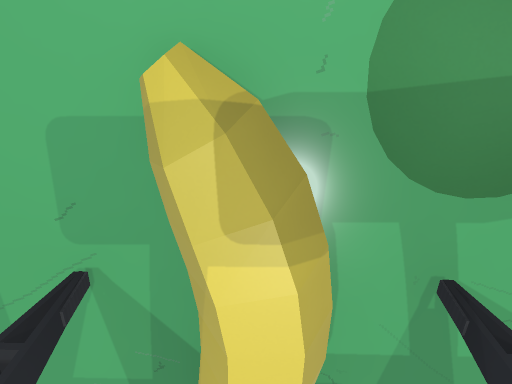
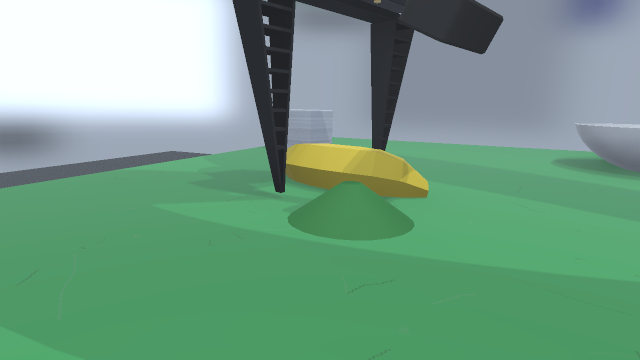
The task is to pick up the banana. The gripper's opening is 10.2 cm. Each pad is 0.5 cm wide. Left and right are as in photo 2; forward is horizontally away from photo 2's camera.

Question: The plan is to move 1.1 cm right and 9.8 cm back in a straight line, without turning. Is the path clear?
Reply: No
